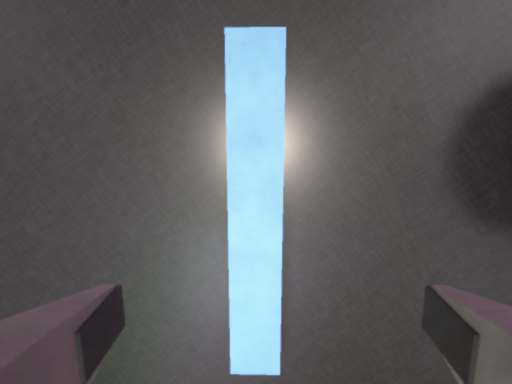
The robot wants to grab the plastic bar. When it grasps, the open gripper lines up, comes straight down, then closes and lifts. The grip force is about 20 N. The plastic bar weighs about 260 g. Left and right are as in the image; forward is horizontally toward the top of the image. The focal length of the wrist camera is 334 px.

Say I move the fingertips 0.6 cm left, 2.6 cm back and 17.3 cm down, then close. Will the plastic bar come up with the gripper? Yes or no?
Yes
